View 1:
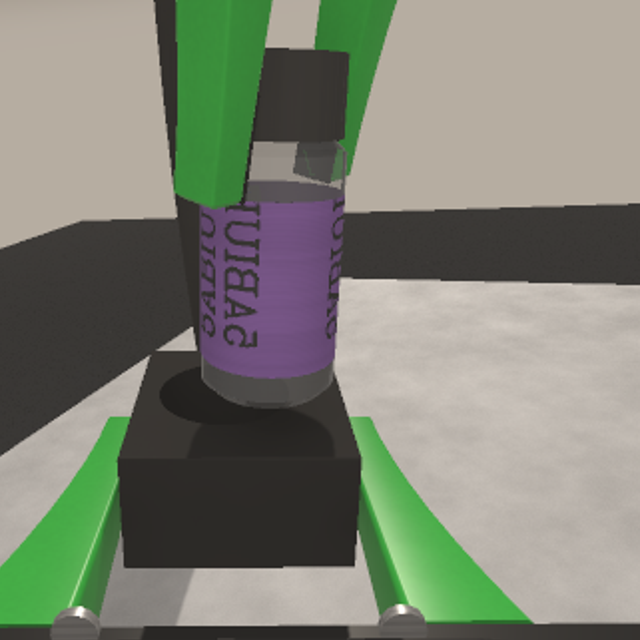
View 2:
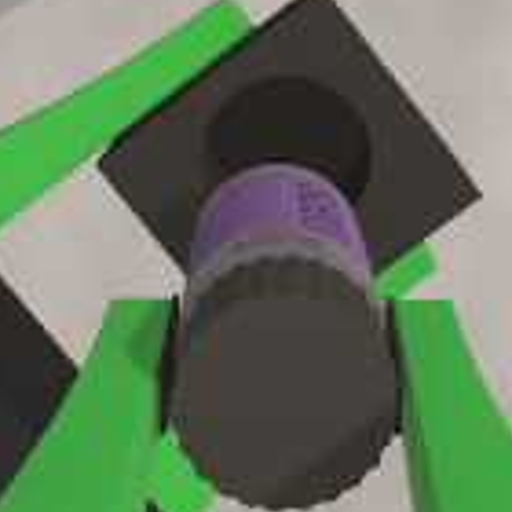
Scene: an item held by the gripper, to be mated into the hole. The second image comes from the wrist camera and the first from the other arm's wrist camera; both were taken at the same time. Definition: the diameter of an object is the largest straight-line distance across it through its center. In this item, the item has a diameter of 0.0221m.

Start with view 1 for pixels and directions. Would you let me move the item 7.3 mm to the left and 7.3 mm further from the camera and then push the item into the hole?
Yes. It's already straight, so go ahead.
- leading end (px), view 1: [266, 383]
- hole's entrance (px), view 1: [224, 391]
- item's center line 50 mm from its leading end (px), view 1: [276, 71]
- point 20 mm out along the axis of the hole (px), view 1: [223, 287]
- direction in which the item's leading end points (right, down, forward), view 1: [-0.02, 0.96, 0.29]
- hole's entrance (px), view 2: [286, 158]
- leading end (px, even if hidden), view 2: [277, 241]
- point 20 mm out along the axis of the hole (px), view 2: [286, 193]
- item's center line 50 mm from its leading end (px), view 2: [285, 391]
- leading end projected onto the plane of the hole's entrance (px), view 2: [277, 230]
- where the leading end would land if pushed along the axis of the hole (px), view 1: [266, 411]
